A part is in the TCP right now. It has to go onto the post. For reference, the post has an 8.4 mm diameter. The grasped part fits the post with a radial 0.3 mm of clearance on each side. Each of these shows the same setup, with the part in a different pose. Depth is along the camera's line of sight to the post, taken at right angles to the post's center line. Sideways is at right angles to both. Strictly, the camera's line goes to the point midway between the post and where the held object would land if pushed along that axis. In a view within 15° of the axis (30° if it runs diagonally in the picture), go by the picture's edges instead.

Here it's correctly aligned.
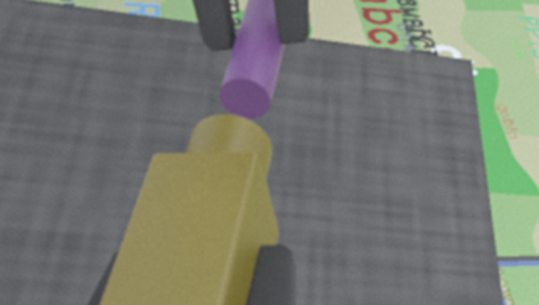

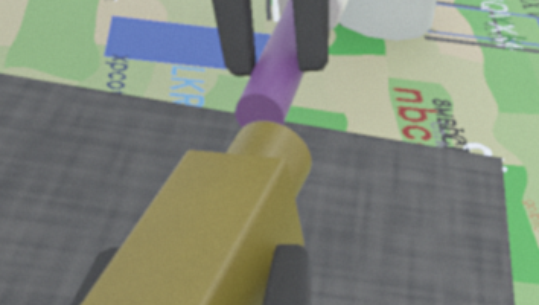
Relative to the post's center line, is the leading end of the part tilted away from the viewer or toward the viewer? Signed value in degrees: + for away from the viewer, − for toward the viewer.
-7
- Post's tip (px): (259, 115)
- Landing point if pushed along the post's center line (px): (290, 113)

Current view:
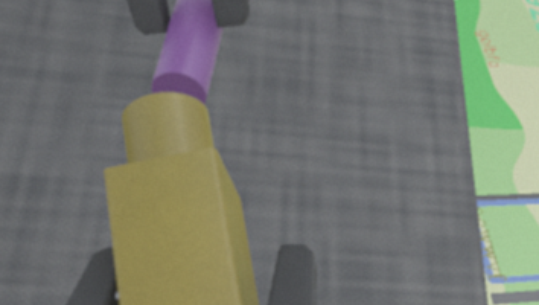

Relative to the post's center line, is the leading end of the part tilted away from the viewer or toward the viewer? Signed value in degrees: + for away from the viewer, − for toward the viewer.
-8
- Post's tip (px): (178, 92)
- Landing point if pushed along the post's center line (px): (174, 81)

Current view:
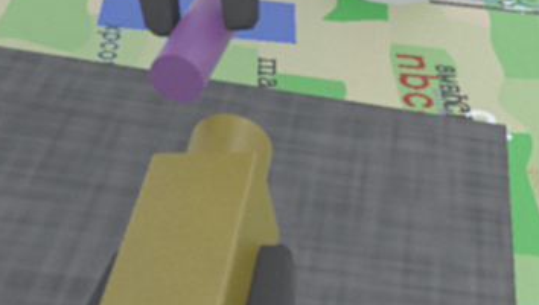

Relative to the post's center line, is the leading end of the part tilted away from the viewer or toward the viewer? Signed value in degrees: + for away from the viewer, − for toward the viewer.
-3
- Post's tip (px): (176, 79)
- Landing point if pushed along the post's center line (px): (237, 133)

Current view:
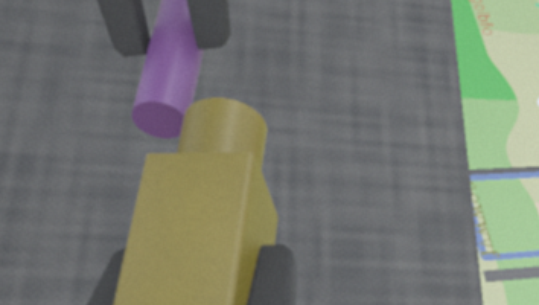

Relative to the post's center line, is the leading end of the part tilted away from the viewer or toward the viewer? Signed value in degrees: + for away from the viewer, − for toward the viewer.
-3
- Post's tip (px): (159, 120)
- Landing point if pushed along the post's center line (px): (227, 116)

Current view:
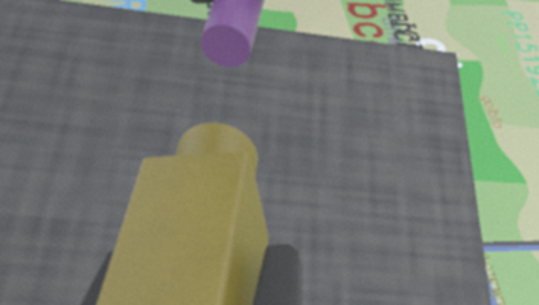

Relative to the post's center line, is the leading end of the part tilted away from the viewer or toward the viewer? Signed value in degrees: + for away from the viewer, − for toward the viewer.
5
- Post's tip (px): (225, 46)
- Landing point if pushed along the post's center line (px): (239, 79)

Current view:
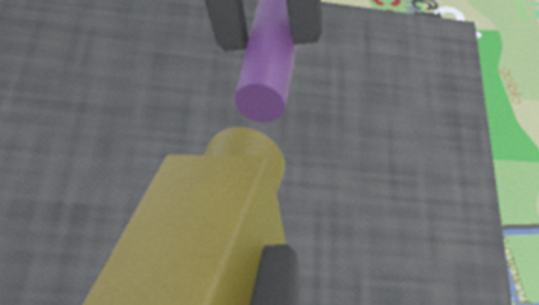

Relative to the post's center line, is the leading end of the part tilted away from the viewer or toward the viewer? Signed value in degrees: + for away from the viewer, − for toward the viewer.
10
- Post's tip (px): (259, 103)
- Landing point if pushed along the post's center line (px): (257, 108)

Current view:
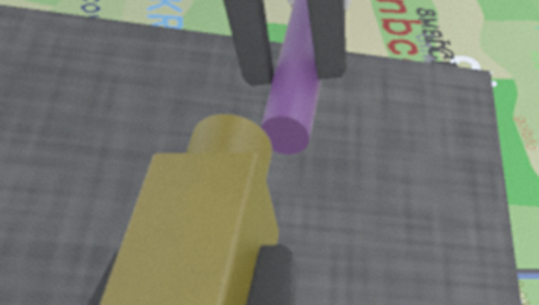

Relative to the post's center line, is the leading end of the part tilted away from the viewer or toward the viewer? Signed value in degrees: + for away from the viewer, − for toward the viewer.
0
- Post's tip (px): (284, 135)
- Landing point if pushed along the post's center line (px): (243, 105)
